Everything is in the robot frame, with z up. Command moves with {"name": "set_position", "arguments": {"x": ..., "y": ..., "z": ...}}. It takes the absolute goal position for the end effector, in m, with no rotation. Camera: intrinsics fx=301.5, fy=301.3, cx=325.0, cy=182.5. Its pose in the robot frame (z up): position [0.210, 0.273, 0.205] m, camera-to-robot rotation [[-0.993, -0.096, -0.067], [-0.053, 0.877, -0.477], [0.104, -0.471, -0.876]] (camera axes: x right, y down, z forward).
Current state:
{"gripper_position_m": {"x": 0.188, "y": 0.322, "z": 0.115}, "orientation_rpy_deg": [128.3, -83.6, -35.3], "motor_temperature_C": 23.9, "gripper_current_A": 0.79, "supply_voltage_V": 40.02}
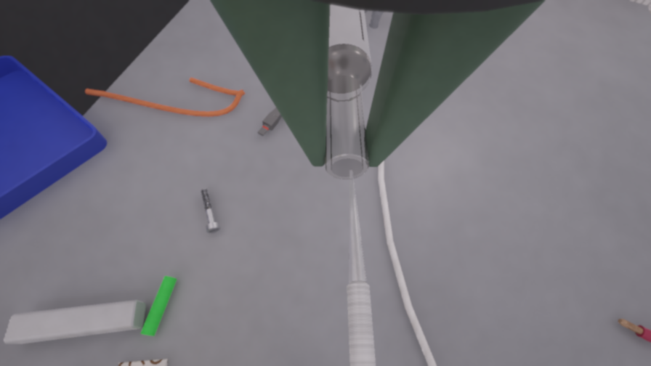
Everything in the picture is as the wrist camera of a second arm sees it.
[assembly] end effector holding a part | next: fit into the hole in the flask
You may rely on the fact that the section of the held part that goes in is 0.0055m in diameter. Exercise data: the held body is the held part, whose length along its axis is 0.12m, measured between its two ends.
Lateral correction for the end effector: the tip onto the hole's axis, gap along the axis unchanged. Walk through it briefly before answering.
Now at {"x": 0.188, "y": 0.322, "z": 0.115}
Move by {"x": 0.002, "y": 0.000, "z": 0.001}
x: 0.188 + 0.002 = 0.190
y: 0.322 + 0.000 = 0.322
z: 0.115 + 0.001 = 0.116
Final answer: {"name": "set_position", "arguments": {"x": 0.190, "y": 0.322, "z": 0.116}}
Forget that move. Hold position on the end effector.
{"name": "set_position", "arguments": {"x": 0.188, "y": 0.322, "z": 0.115}}
